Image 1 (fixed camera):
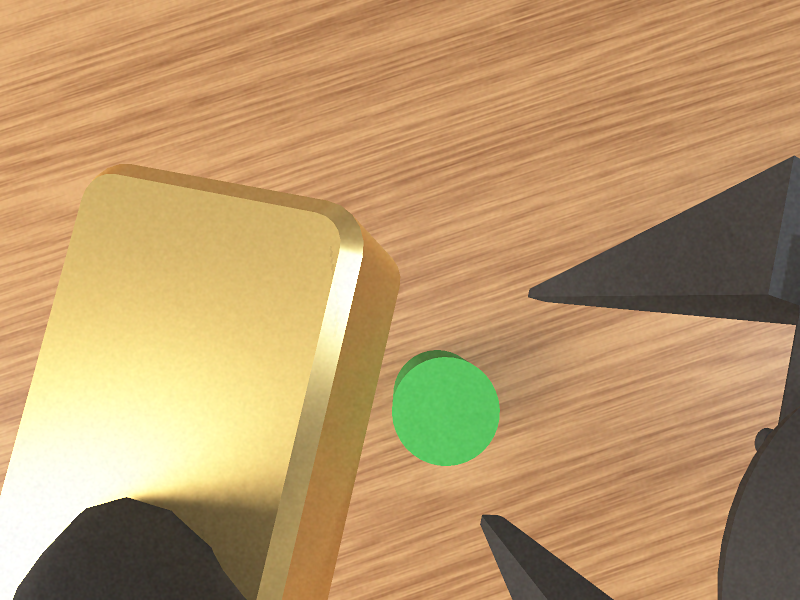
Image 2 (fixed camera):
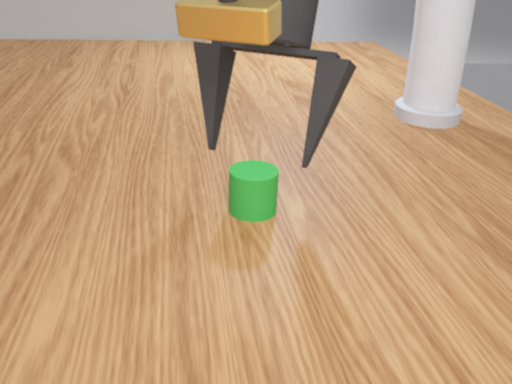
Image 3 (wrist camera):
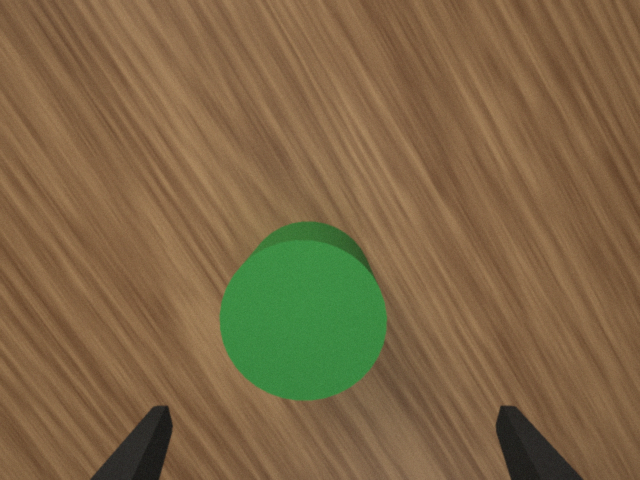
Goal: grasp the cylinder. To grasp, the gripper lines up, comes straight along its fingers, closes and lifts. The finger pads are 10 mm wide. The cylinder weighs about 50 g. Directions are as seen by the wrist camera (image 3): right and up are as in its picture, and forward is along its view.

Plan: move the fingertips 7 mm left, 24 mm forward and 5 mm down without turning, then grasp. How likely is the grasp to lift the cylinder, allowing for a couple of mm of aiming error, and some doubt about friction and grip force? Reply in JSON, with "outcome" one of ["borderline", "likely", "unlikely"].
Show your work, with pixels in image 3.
Open fingertips: (172, 404) and (446, 404)
Their height above the table: 16 mm
Way in: clear.
Between the pads: nothing. They close 10 mm to the side of it.
Answer: {"outcome": "unlikely"}
